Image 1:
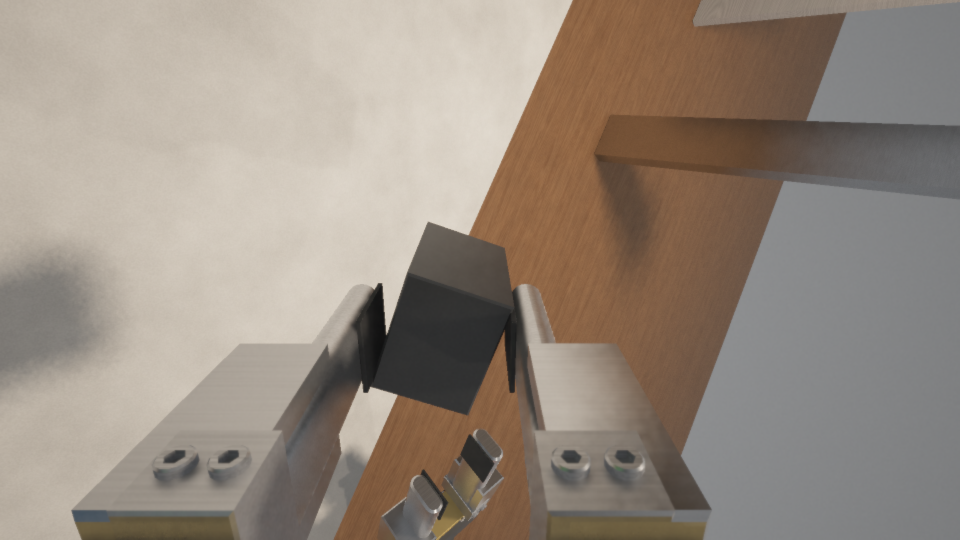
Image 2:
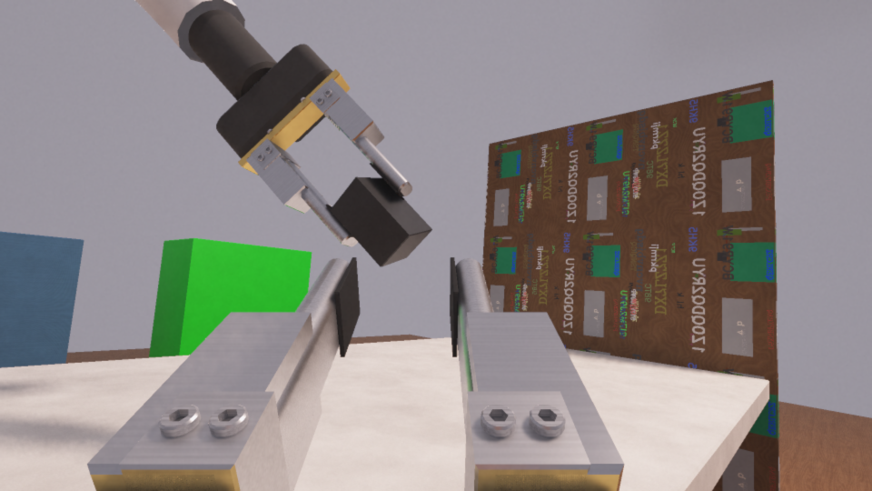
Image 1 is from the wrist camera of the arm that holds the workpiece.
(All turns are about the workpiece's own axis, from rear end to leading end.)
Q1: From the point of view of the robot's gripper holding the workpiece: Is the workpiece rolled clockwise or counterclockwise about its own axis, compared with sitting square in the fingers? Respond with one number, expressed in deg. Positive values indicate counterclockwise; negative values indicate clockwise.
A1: -20
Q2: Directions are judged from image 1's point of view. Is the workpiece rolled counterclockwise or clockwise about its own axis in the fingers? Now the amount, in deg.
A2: 20 degrees clockwise
